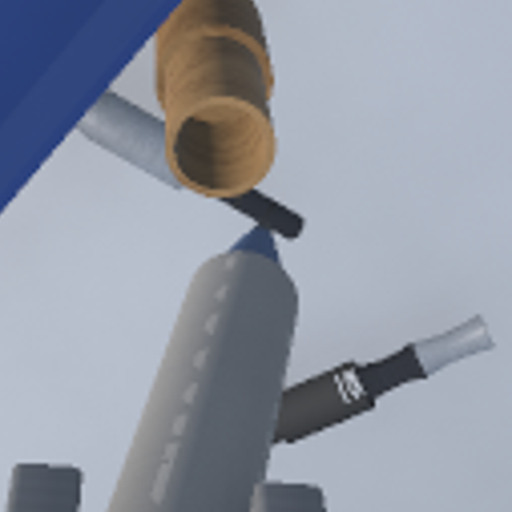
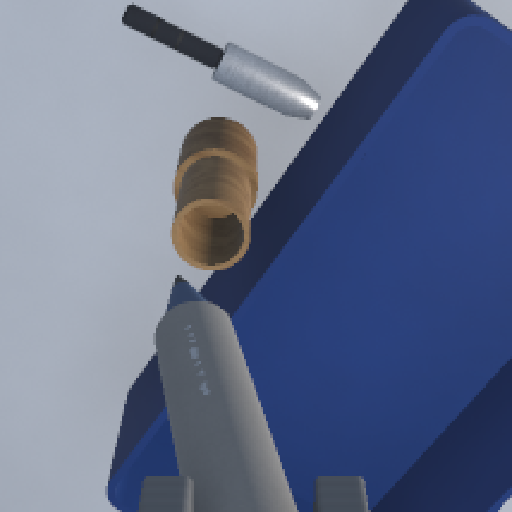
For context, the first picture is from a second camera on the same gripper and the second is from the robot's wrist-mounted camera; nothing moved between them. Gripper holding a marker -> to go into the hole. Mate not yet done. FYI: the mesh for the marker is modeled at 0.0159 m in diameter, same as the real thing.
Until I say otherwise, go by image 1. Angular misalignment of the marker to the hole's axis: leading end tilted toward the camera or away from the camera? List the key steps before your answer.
Leading end at (264, 224)
50 mm back along its center line: (217, 392)
If it were straight, that would be at (292, 407)
The difference has a component of 19.4 px toward the camera
At about 6.59 px/mm, that's 19.4 / 6.59 = 2.9 mm
Its rear end leans asin(2.9 / 50) = 3° that way, so its leading end points away from the camera
=> Away

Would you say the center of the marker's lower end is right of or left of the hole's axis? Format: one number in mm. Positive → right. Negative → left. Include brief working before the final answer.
Leading end at (264, 224), hole at (220, 148)
Gap along the axis ≈ 26.4 mm
Pushed straight in, it lands at (253, 156)
Its miss has a component of 31.9 px right
Scale that way ≈ 5.63 px/mm
Offset = 31.9 / 5.63 = 5.7 mm
=> +5.7

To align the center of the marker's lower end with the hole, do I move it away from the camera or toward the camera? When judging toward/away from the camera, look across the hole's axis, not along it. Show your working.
Image 1: leading end at (264, 224), hole at (220, 148)
Image 2: leading end at (178, 278), hole at (210, 235)
Let g be the gap along the axis, d the offset away from image 1's camera, and s the offset to the right in image 1
s ≈ 5.7 mm
In image 1 it looks 12.8 mm out along the axis: 0.41 g + 0.91 d - 0.03 s = 12.8
In image 2 it looks 10.3 mm out along the axis: 0.4 g - 0.86 d + 0.32 s = 10.3
Solving: g = 26.3 mm, d = 2.4 mm
=> Toward
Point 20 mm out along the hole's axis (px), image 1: (225, 197)
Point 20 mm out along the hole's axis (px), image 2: (207, 269)
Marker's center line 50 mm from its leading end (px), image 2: (212, 404)
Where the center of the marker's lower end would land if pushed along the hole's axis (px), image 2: (186, 231)

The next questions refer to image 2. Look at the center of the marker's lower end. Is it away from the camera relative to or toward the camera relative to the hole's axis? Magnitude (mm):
0.0 mm
